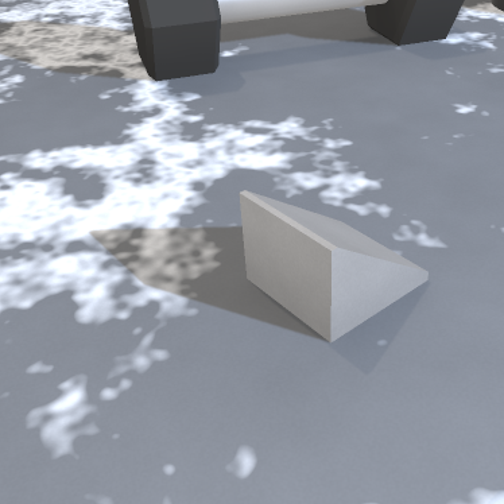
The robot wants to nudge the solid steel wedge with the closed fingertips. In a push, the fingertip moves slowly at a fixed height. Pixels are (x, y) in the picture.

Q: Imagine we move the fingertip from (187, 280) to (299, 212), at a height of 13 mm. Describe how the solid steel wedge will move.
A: It slides, and turns clockwise by about 55° (seen from above).
